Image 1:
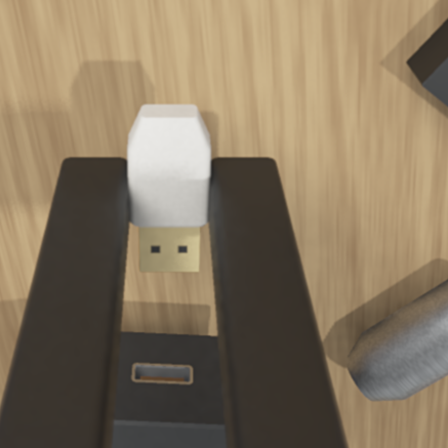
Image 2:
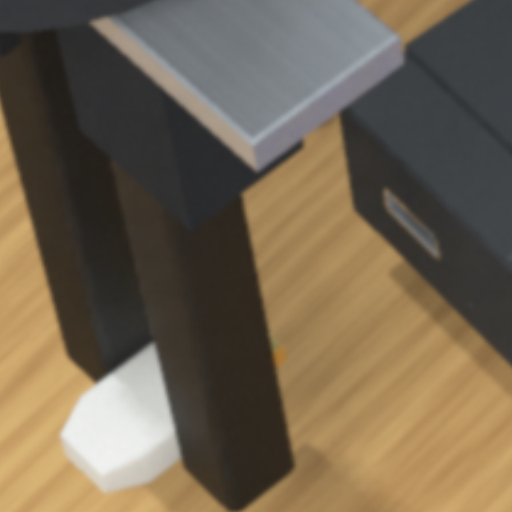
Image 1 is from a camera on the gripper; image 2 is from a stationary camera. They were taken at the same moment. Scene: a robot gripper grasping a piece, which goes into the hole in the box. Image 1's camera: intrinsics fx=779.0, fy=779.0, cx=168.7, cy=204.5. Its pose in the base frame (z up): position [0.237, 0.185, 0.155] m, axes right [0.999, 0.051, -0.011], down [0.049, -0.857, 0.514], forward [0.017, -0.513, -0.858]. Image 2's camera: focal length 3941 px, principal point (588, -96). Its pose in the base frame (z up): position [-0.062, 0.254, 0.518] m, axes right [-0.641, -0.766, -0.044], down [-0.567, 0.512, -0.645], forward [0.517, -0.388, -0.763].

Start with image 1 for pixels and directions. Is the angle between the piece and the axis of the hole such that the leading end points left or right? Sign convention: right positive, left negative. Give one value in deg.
+3

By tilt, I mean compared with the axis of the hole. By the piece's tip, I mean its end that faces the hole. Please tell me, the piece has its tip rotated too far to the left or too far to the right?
Too far to the right.
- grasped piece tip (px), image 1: (169, 266)
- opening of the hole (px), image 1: (162, 373)
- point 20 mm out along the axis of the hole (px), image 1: (166, 301)
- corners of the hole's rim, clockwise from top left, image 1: (135, 364), (189, 367), (190, 382), (134, 379)
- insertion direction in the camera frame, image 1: [-0.05, 0.86, 0.51]
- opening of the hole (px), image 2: (411, 223)
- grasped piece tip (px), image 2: (260, 328)
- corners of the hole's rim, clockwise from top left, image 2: (386, 190), (435, 238), (437, 256), (388, 208)
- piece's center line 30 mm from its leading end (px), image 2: (104, 447)
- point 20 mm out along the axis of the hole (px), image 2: (308, 295)
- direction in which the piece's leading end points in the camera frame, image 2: [0.73, -0.54, 0.42]
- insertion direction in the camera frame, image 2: [0.77, -0.51, 0.39]
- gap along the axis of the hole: 29.0 mm
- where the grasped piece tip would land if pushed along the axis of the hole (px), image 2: (411, 223)
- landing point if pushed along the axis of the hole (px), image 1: (162, 373)
